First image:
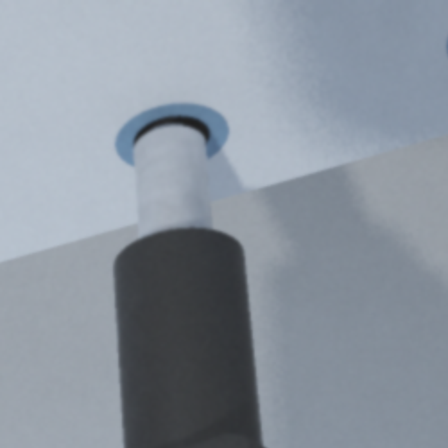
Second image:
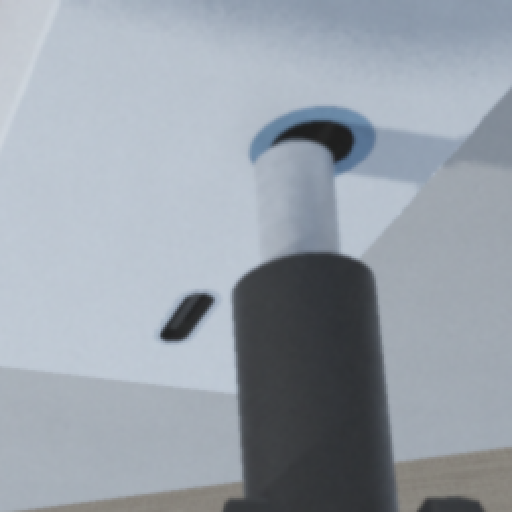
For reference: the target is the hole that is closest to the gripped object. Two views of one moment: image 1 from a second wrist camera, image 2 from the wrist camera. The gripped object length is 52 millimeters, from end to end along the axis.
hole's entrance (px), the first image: (171, 138)
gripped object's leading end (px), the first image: (168, 139)
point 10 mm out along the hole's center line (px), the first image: (180, 248)
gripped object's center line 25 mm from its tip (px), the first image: (191, 432)
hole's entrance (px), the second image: (311, 145)
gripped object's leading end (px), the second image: (292, 155)
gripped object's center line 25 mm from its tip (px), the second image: (317, 477)
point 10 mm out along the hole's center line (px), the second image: (322, 266)
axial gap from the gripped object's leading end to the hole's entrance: 1.3 mm
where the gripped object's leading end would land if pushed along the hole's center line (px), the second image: (290, 140)
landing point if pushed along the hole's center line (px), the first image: (167, 125)
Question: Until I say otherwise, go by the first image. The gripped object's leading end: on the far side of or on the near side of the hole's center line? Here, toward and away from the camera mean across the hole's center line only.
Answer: near side
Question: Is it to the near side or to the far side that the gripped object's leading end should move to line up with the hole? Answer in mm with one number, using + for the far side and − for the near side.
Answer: 1.8
